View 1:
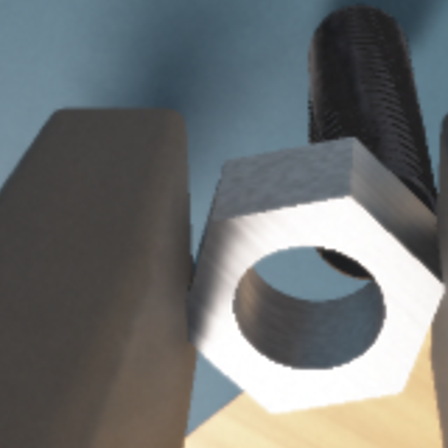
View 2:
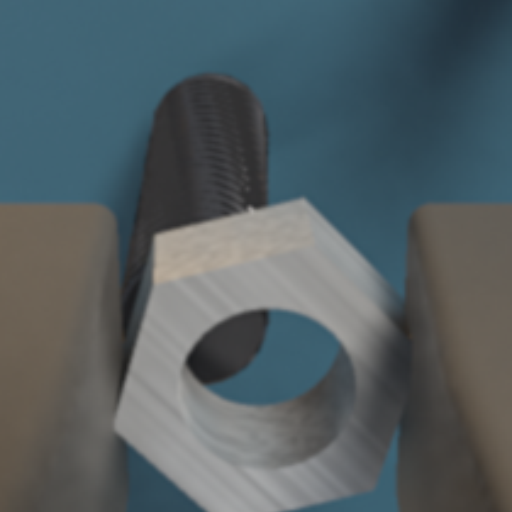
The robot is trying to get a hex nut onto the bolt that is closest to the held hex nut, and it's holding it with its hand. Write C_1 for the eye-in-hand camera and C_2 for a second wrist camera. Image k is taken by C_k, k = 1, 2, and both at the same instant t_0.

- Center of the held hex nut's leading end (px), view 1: (315,242)
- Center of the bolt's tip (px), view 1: (374,226)
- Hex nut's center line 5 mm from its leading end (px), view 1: (312,280)
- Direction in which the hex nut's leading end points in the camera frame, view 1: [0.05, -0.51, 0.86]
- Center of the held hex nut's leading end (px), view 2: (259,332)
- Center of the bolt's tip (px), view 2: (192,322)
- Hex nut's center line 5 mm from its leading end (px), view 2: (264,365)
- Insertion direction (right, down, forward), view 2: [0.00, -0.45, 0.89]
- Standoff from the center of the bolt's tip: 1.9 mm
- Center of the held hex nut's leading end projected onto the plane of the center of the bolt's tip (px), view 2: (260,318)
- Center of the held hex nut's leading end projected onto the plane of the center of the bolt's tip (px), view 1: (315,229)
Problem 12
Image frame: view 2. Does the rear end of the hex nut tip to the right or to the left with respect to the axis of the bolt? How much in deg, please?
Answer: 3° right
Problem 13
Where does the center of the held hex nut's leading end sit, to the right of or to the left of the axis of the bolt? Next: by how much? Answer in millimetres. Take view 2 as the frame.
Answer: 4.3 mm right
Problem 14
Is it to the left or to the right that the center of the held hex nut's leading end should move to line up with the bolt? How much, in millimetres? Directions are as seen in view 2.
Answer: 4.3 mm left
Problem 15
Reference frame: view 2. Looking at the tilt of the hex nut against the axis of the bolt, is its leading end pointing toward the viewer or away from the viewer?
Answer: Away
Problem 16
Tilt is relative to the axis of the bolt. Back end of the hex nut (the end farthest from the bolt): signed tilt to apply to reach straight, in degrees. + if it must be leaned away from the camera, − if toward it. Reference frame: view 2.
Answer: 4°
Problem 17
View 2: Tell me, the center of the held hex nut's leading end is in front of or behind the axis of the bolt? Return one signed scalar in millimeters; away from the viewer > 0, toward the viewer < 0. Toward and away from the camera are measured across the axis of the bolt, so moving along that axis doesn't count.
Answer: -0.6
